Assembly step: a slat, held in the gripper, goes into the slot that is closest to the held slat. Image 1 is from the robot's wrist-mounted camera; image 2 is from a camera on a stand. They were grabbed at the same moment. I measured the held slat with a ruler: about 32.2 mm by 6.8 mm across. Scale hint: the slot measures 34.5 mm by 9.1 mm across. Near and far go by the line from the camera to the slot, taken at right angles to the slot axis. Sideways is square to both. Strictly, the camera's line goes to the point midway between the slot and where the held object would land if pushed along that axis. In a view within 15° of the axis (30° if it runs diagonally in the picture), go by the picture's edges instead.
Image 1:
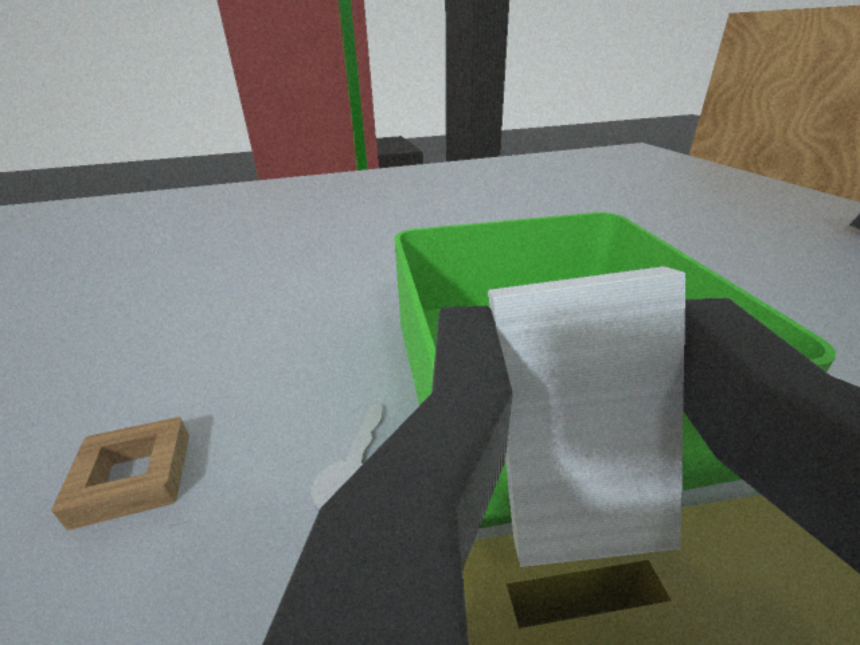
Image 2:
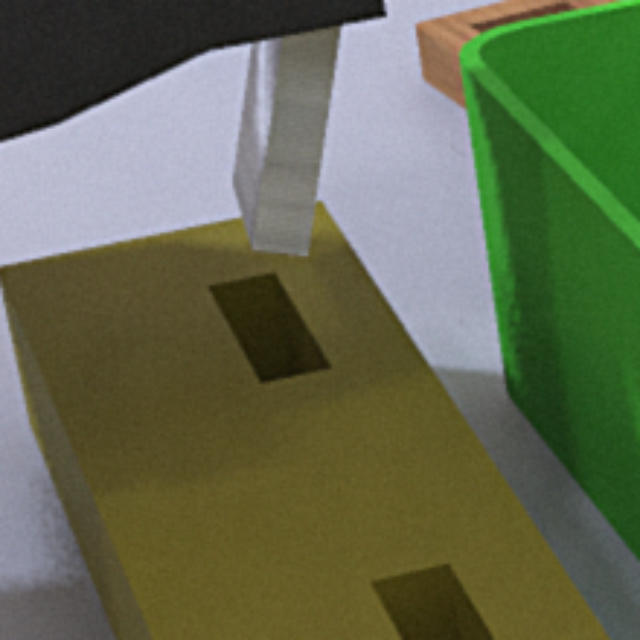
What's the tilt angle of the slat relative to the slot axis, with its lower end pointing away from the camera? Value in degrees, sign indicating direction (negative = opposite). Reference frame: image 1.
-11
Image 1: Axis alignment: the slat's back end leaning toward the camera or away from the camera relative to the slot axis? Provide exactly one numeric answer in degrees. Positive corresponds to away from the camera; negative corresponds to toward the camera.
11
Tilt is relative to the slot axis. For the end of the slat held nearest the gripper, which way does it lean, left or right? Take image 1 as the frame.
left
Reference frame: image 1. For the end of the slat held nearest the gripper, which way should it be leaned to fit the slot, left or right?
right
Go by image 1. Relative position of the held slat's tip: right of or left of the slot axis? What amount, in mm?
Left, 1.5 mm
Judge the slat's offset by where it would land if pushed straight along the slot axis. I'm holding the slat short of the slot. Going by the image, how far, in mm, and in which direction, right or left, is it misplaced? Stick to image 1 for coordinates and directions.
1.5 mm, left
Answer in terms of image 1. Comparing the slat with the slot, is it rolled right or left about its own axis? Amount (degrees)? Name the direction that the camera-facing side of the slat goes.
Left, 7 degrees
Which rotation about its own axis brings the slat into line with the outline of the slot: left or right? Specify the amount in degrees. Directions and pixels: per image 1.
Right, 7 degrees
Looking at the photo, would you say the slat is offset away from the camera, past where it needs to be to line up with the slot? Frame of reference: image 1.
Yes
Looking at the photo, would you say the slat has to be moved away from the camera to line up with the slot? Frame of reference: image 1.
No
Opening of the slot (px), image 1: (587, 592)
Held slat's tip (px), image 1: (593, 546)
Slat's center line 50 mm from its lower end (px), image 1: (583, 317)
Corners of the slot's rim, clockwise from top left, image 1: (506, 583), (648, 559), (671, 600), (518, 628)
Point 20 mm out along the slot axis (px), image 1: (604, 540)
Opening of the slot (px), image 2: (268, 326)
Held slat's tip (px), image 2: (268, 220)
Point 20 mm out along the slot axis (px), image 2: (242, 181)
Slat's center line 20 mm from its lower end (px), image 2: (290, 66)
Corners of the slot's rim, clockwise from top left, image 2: (207, 286), (274, 272), (332, 368), (260, 383)
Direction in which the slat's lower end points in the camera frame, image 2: [-0.20, 0.92, 0.33]
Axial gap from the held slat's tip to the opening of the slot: 14.2 mm
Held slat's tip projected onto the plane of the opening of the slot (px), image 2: (286, 322)
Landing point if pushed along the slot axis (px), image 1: (582, 581)
